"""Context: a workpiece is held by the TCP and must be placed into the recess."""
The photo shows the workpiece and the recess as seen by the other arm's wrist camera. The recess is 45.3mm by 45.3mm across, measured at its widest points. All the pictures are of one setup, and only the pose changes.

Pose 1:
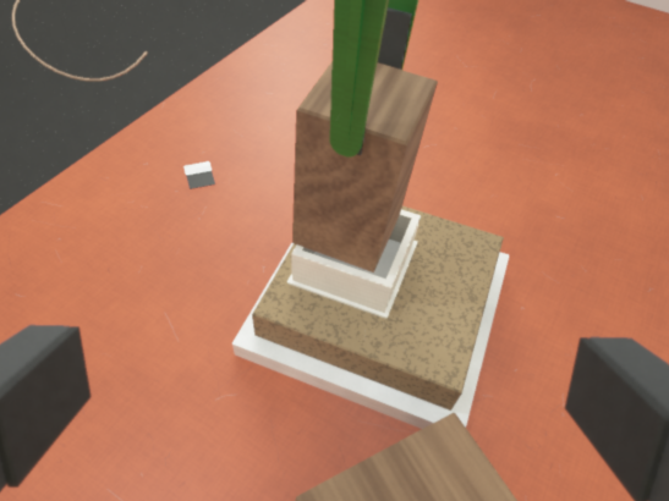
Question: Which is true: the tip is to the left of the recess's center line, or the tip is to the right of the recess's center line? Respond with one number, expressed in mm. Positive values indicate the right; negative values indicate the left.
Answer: -6.0
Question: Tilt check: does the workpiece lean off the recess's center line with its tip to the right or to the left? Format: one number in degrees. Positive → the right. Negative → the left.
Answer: -2
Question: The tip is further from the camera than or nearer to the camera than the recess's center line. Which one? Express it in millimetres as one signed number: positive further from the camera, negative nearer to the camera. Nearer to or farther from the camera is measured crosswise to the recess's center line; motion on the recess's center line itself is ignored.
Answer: +1.5
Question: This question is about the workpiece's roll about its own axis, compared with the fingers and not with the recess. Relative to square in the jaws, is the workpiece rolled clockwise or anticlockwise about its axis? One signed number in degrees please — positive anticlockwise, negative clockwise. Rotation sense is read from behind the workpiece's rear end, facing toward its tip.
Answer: 0
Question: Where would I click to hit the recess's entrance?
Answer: [358, 233]
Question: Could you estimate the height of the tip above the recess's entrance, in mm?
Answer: 1.1 mm

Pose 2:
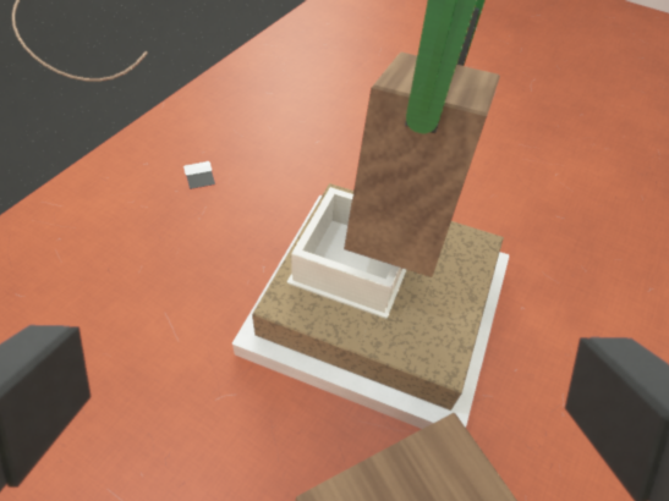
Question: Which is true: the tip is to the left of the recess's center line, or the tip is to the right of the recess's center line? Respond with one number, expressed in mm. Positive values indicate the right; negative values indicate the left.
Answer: +20.6
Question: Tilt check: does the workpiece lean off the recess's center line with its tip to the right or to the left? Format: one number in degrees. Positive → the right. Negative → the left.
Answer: -1
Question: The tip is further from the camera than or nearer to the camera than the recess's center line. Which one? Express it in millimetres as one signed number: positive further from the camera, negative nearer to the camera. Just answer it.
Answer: -4.0
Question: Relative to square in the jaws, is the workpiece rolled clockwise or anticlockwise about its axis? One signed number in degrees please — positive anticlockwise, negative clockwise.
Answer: 0
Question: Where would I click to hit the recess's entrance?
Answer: [358, 233]
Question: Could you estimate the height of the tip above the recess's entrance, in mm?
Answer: 5.6 mm

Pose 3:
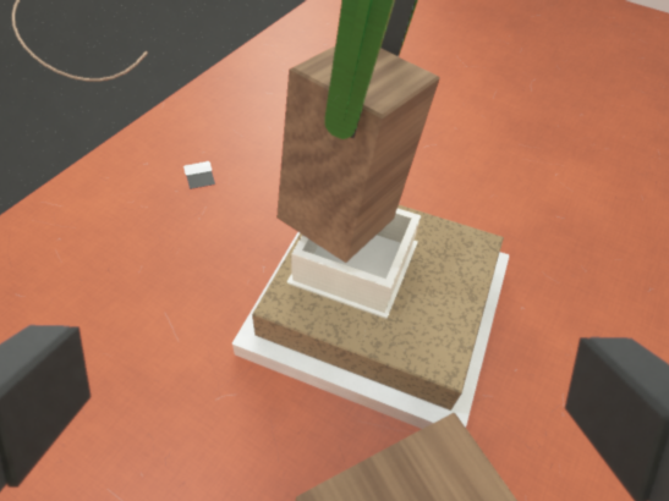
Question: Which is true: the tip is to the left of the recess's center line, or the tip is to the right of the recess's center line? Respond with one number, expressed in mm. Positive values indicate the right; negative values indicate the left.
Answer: -12.4
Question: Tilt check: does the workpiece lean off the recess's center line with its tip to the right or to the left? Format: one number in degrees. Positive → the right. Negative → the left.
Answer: -5
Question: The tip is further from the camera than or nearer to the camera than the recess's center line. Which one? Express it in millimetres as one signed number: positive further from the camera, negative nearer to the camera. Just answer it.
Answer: +3.4
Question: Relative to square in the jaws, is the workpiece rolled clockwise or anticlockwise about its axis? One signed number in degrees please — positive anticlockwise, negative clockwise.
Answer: -16
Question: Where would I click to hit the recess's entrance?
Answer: [358, 233]
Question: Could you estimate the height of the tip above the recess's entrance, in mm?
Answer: 5.1 mm

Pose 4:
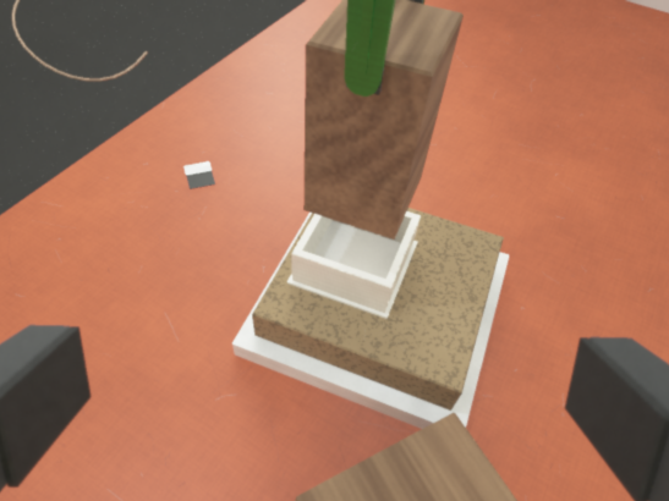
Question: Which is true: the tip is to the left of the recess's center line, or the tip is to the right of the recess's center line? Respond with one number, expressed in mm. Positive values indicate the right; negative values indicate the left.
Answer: 0.0
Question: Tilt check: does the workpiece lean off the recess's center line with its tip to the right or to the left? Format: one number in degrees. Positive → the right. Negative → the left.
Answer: 0
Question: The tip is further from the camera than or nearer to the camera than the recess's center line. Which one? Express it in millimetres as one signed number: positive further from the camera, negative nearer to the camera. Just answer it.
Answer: 0.0
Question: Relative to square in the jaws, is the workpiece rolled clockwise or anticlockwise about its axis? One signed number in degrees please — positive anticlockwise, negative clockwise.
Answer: 0
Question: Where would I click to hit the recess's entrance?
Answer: [358, 233]
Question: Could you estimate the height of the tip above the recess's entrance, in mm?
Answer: 27.6 mm

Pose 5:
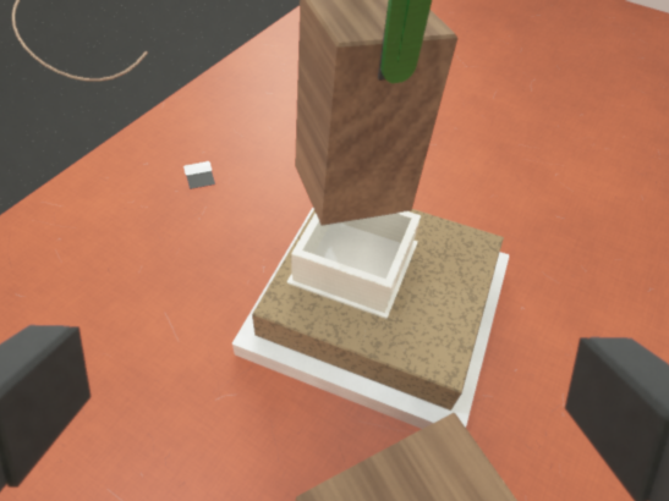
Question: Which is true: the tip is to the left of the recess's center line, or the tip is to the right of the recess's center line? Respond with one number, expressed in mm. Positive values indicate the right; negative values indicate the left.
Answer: -6.5
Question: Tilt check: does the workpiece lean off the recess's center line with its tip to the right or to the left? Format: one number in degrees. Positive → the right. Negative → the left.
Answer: -1
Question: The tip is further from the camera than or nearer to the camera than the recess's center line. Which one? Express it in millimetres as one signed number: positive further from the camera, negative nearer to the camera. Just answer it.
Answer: +1.9
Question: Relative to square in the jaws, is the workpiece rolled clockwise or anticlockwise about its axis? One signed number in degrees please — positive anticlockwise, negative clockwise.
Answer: 0
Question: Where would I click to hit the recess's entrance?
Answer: [358, 233]
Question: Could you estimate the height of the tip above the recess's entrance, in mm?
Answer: 28.6 mm

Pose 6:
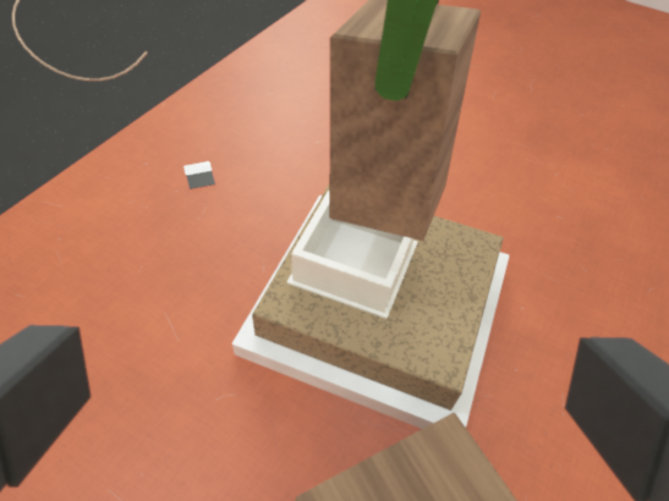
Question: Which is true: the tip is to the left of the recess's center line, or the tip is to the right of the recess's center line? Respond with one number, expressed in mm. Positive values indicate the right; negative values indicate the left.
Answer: +12.5
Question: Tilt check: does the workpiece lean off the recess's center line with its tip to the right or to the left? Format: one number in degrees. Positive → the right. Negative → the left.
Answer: +4
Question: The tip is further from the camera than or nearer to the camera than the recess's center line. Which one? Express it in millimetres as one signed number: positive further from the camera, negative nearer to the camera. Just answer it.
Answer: -2.4
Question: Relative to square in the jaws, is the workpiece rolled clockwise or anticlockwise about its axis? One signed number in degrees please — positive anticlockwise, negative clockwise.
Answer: -4
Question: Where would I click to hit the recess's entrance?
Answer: [358, 233]
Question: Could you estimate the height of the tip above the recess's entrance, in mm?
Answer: 27.2 mm

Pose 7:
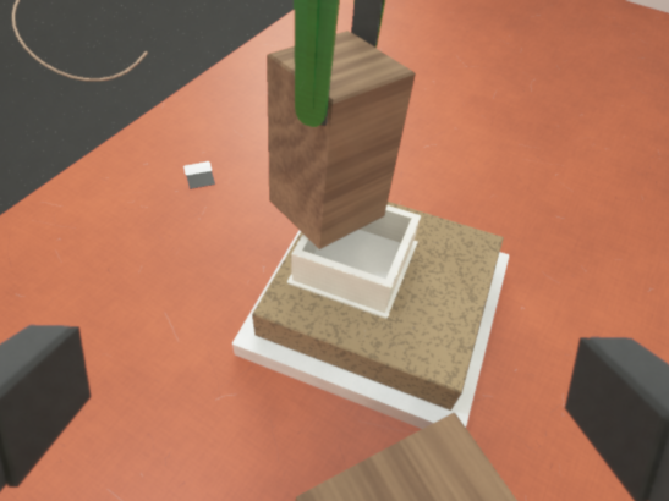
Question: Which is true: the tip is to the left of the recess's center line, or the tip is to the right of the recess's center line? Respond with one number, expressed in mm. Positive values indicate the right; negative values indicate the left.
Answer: -18.2
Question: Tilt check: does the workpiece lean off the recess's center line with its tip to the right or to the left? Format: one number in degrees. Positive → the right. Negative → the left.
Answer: -1
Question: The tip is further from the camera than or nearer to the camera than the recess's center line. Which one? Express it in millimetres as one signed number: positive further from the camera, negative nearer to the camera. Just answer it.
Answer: +12.9
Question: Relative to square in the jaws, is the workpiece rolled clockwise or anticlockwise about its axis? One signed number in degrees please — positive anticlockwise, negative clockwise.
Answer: -30
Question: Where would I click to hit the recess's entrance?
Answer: [358, 233]
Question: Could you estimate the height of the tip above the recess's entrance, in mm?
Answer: 2.3 mm
